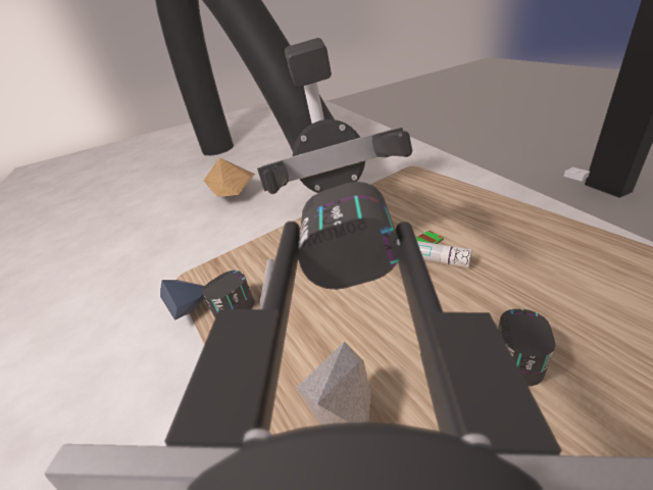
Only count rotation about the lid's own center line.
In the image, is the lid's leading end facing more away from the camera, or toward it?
away
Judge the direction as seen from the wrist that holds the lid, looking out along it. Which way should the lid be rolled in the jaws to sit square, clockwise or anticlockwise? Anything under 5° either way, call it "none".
clockwise
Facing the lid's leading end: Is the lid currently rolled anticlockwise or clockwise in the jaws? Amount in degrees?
clockwise, 18.9°
